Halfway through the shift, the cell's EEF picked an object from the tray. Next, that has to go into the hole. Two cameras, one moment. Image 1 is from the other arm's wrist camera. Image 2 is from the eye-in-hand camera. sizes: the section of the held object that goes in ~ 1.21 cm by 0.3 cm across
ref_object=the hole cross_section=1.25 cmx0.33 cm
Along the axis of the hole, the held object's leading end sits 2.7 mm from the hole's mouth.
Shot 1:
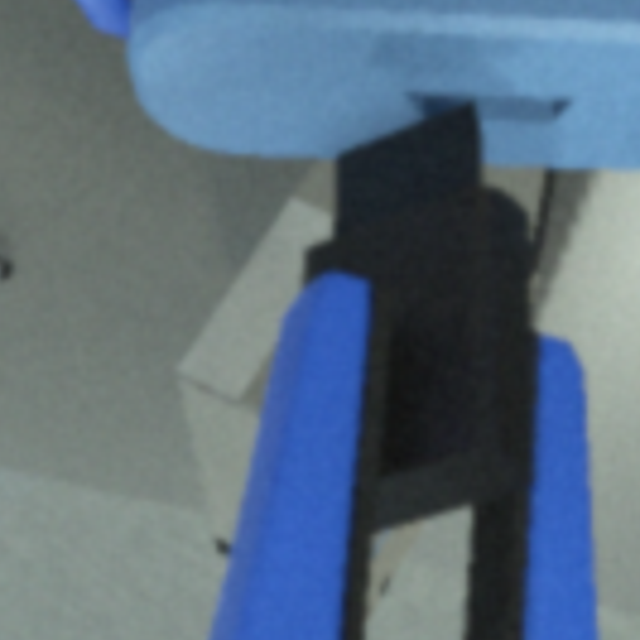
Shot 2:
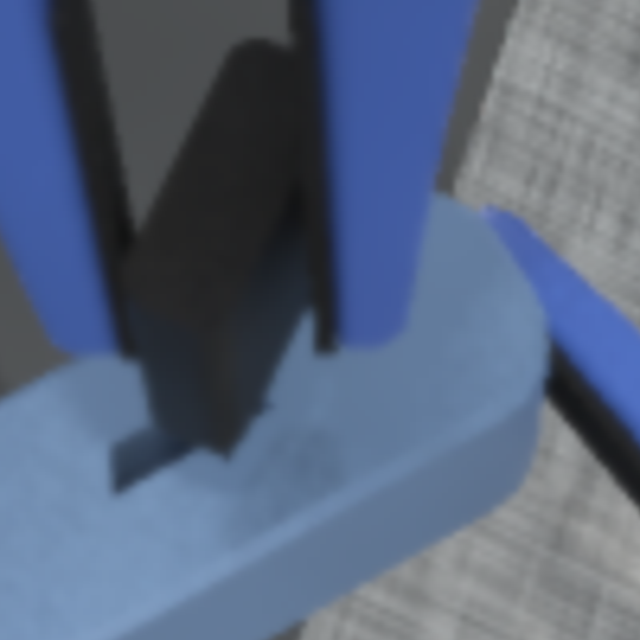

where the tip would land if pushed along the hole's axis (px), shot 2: (249, 393)
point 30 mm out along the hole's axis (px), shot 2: (131, 197)
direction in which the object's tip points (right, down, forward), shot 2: [0.00, 0.13, 0.99]
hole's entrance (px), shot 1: (489, 108)

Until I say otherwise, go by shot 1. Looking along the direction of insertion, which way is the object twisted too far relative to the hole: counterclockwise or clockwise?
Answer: counterclockwise

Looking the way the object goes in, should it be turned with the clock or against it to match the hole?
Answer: With it
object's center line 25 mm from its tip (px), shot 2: (232, 214)
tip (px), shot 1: (416, 137)
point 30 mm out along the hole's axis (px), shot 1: (482, 492)
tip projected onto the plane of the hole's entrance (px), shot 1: (417, 105)

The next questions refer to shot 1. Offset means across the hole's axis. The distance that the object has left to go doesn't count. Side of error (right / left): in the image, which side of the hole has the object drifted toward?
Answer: Left

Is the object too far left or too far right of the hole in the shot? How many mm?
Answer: Left, 5.2 mm
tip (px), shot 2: (246, 375)
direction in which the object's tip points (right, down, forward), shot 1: [-0.03, -0.89, 0.45]

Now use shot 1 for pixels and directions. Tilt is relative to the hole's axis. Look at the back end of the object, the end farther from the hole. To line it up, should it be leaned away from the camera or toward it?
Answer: Away
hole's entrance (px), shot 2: (182, 431)

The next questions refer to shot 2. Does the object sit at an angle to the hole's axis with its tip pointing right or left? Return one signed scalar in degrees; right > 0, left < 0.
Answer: -1.0
